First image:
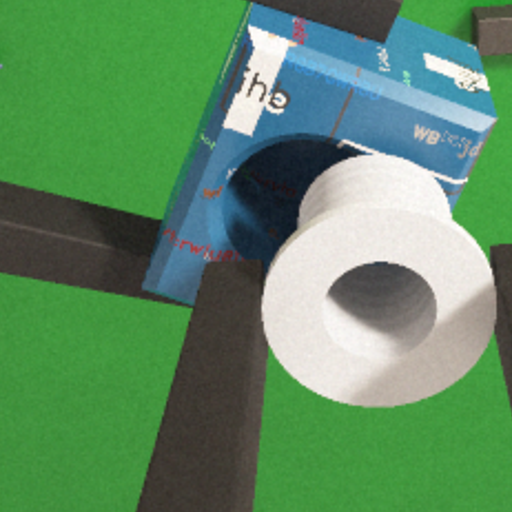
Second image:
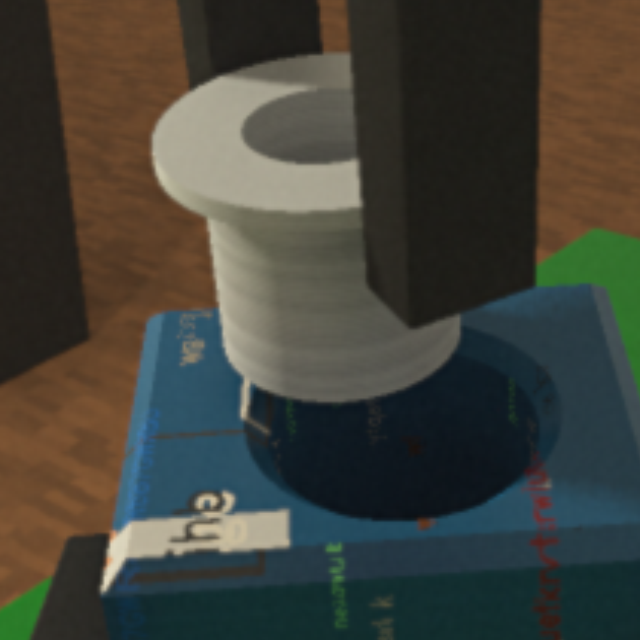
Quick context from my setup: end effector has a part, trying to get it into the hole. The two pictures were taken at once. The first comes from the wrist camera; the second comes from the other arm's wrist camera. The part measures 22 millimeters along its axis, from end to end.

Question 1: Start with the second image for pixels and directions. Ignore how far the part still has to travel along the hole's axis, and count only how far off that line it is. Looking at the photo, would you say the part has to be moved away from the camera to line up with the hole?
No

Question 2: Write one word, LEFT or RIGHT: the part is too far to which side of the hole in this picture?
LEFT
